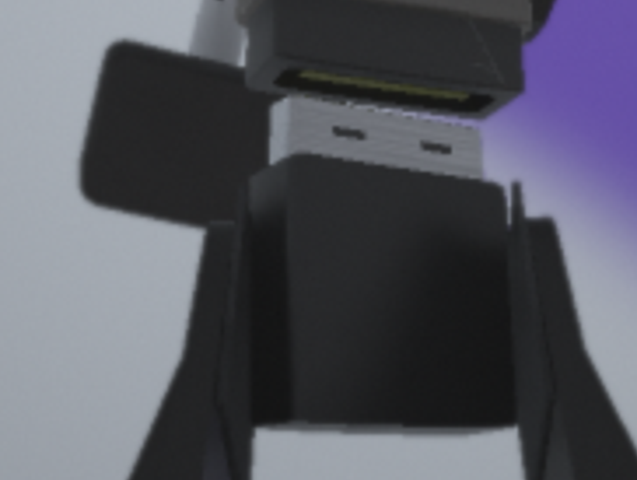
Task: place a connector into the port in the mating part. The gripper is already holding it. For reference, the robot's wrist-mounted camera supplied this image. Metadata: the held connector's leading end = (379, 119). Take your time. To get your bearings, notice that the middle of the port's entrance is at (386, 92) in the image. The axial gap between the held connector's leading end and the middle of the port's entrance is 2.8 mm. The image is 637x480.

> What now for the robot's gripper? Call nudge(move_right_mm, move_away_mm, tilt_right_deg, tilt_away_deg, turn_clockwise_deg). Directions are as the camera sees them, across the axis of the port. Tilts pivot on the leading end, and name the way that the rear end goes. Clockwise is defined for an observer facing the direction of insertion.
nudge(0.9, -2.1, 0, 0, -7)
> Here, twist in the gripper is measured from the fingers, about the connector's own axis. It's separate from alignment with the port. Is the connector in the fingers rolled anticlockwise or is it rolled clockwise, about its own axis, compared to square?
clockwise
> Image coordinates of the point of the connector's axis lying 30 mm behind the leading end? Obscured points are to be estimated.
(384, 362)
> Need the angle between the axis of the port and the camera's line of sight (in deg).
69°
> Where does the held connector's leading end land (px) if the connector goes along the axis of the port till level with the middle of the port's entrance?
(379, 98)
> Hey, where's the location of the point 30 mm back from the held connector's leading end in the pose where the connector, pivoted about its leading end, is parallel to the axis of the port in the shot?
(384, 362)
